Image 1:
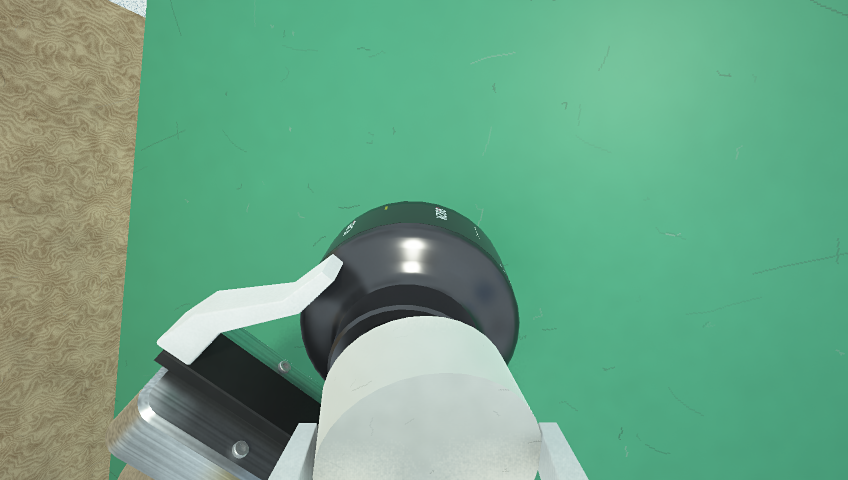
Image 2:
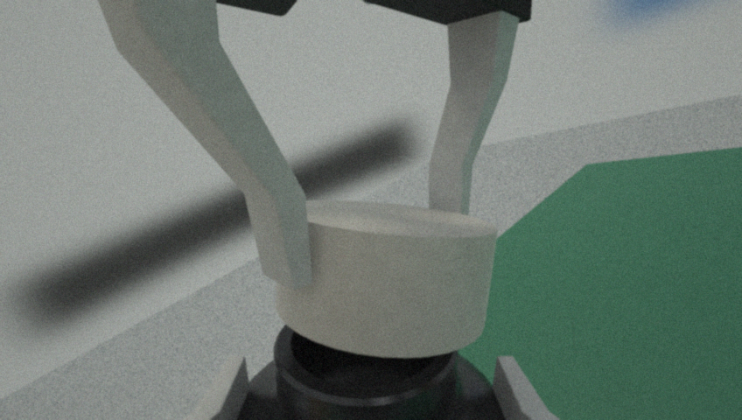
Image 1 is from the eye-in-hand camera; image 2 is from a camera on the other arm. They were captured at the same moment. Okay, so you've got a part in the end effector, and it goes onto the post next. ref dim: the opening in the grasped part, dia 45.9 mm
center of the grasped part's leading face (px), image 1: (417, 397)
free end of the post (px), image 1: (405, 376)
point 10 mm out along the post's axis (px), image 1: (403, 401)
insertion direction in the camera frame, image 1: [0.01, -0.35, 0.94]
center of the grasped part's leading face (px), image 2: (379, 303)
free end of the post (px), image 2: (365, 333)
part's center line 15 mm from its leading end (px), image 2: (384, 244)
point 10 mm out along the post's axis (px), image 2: (365, 296)
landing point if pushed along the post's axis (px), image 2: (379, 329)
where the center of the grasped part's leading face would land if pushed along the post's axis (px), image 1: (418, 379)
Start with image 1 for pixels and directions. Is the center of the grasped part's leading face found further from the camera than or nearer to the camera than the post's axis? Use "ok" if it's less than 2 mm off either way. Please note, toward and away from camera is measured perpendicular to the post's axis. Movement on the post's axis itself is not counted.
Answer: ok
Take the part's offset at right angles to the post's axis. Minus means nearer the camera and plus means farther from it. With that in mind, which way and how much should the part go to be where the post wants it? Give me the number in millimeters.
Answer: -1.0 mm
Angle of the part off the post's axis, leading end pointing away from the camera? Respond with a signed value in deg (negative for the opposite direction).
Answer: 1
